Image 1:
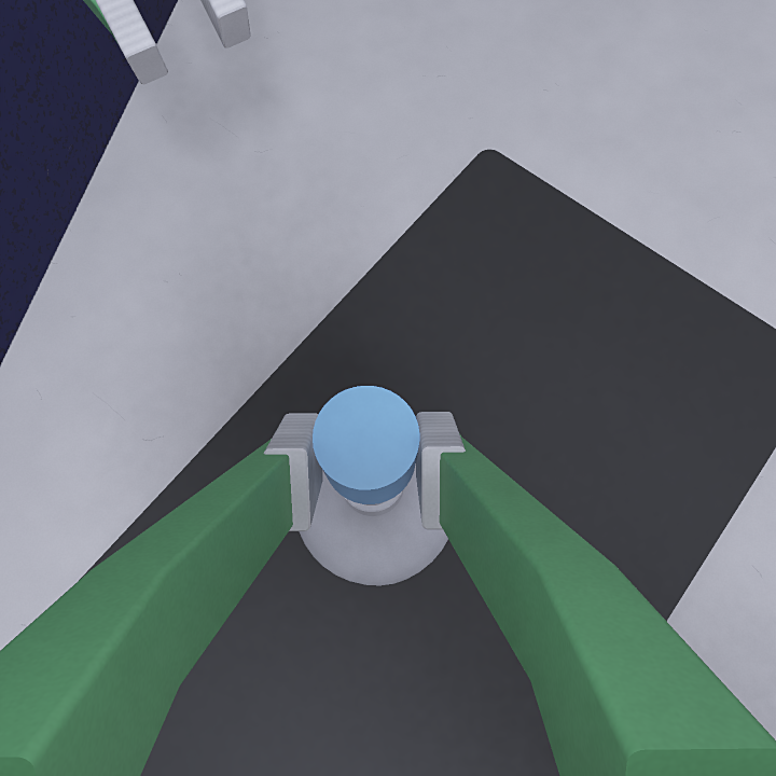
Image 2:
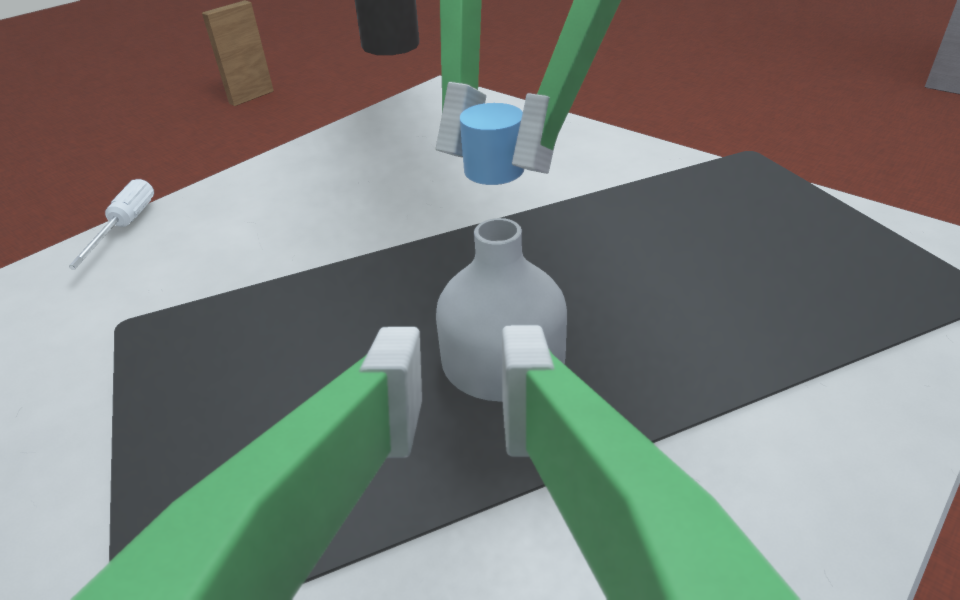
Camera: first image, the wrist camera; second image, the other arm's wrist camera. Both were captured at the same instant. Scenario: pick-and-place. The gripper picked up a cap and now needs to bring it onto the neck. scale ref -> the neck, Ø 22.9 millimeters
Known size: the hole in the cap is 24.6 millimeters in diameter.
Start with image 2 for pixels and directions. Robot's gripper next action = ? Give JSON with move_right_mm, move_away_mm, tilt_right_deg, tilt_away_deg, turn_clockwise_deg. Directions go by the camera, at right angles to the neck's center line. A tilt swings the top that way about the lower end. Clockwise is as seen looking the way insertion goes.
{"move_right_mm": 0.4, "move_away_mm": 0.1, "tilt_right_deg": 0, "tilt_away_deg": 0, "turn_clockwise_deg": 0}
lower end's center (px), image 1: [369, 458]
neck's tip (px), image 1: [371, 478]
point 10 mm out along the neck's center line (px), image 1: [370, 473]
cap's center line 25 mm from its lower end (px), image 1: [366, 437]
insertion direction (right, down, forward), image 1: [0.01, 0.32, 0.95]
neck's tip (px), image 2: [497, 230]
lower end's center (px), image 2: [494, 170]
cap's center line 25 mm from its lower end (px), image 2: [491, 118]
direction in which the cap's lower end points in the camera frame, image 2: [0.05, 0.77, 0.63]
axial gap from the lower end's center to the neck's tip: 32 mm
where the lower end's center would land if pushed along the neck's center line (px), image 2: [496, 230]
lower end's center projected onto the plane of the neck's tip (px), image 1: [372, 477]
